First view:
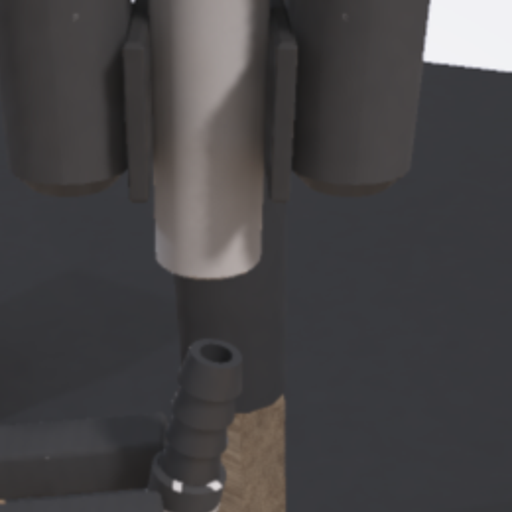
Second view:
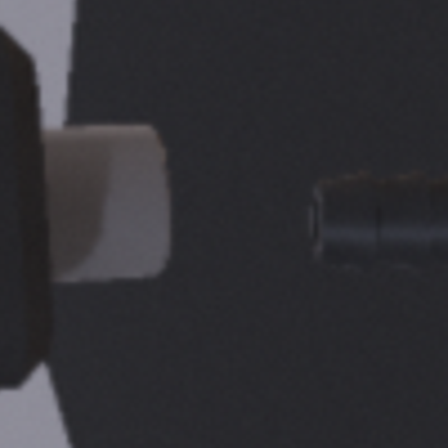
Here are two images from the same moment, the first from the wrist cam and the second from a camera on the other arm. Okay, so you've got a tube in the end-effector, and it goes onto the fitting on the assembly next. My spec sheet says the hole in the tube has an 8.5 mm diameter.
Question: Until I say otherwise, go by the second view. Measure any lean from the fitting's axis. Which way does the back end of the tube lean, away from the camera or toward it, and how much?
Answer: Toward the camera, 11 degrees.
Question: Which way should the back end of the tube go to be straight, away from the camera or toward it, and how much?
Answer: Away from the camera, 11 degrees.
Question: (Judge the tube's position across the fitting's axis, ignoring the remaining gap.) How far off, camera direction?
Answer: 3.4 mm too close to the camera.
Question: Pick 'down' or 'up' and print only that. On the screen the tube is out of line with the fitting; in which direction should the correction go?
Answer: down
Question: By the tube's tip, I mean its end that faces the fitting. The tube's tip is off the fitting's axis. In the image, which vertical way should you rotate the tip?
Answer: Down
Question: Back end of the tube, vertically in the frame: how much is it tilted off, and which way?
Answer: 3°, down
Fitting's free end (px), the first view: [216, 353]
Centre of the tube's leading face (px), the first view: [208, 257]
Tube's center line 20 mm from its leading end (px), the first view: [209, 65]
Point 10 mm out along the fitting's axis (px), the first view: [233, 278]
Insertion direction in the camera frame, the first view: [-0.18, 0.74, 0.64]
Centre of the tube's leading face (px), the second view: [154, 200]
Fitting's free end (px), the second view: [317, 222]
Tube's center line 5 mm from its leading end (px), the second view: [87, 203]
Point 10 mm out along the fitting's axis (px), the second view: [190, 223]
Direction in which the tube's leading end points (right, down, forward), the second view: [0.92, -0.06, 0.38]
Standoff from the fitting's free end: 12.9 mm
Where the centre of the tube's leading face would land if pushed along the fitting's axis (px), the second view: [323, 199]
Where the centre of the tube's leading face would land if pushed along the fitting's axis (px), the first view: [187, 356]
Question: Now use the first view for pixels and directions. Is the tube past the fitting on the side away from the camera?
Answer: No
